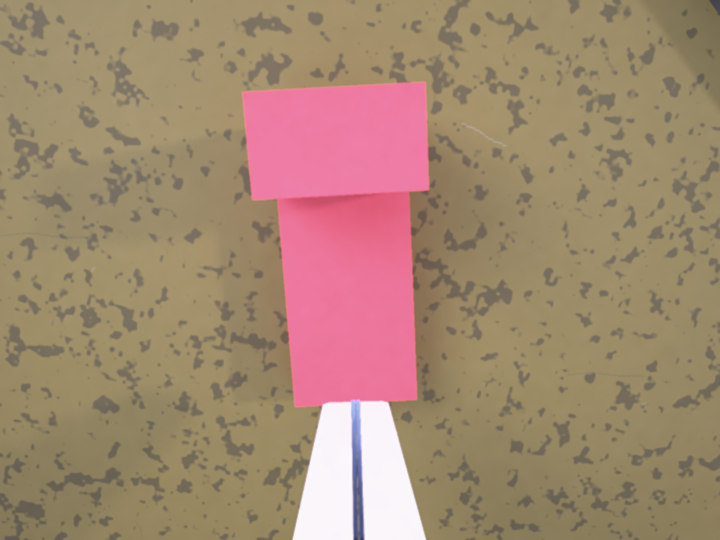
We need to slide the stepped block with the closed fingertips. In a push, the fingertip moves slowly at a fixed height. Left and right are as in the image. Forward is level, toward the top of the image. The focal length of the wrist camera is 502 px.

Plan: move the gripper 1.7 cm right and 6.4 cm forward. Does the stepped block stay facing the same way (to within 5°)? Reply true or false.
false

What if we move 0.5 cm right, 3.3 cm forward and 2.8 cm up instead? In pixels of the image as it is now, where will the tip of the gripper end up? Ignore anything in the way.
(380, 318)

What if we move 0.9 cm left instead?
(320, 411)

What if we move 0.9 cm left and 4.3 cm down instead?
(327, 355)

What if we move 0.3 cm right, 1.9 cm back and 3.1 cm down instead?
(365, 422)

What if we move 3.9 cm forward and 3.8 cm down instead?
(354, 243)
